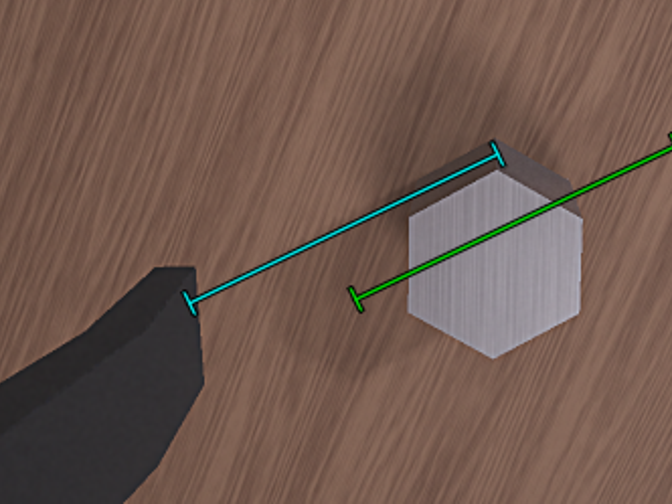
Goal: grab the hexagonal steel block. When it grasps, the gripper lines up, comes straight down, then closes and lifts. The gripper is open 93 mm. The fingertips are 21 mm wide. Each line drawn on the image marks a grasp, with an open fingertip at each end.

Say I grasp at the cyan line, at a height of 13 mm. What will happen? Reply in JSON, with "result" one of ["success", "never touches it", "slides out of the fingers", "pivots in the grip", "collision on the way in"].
{"result": "collision on the way in"}
